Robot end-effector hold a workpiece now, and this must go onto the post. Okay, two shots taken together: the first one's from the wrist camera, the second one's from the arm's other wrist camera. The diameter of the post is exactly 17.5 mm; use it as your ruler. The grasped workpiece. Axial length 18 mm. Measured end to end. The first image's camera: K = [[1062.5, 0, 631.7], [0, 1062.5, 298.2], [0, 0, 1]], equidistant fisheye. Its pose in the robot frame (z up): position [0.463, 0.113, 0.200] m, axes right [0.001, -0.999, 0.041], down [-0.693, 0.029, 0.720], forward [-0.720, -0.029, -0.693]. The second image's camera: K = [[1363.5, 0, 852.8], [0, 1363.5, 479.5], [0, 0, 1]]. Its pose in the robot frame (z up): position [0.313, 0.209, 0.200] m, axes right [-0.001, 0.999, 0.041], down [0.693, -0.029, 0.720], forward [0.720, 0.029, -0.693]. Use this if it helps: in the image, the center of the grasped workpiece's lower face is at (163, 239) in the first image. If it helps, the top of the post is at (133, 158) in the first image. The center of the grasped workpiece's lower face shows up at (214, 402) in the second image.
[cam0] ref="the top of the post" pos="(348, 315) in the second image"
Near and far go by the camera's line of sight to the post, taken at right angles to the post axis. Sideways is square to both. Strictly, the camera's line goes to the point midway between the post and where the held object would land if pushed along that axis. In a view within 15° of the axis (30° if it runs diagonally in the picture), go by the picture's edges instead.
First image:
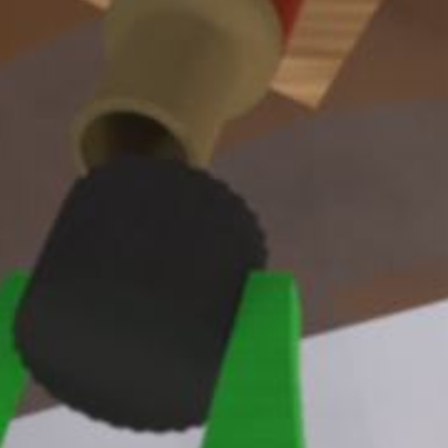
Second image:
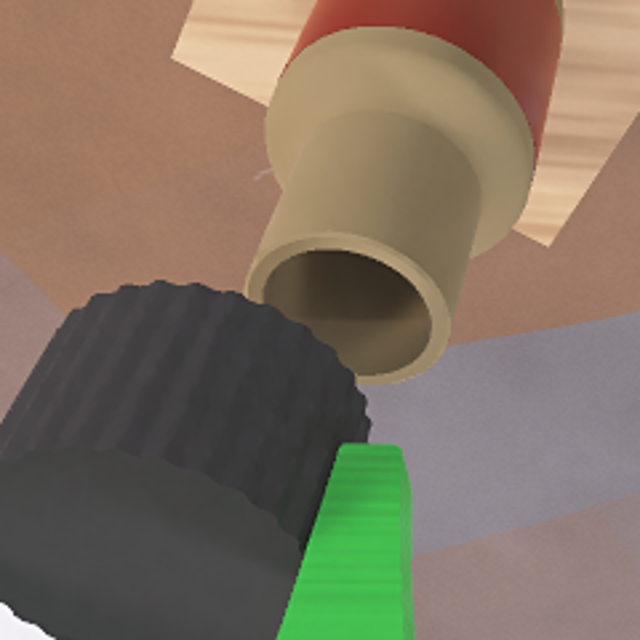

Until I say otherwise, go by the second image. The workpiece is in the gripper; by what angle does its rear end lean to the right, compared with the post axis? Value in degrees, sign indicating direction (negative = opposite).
-1
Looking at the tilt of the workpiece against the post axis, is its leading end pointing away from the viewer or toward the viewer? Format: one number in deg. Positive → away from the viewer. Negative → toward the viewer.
0
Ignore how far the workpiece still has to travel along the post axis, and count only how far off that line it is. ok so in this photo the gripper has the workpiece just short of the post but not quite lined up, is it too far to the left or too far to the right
too far to the left
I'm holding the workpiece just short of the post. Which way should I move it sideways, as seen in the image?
Right.
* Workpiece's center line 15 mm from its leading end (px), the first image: (128, 341)
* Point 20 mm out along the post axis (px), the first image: (81, 275)
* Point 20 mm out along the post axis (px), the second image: (293, 477)
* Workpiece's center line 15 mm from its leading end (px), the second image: (153, 540)
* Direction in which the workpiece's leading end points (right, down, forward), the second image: [-0.03, -0.71, 0.70]
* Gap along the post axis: 12.9 mm
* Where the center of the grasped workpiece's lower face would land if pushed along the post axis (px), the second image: (256, 301)
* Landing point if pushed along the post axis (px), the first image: (193, 165)
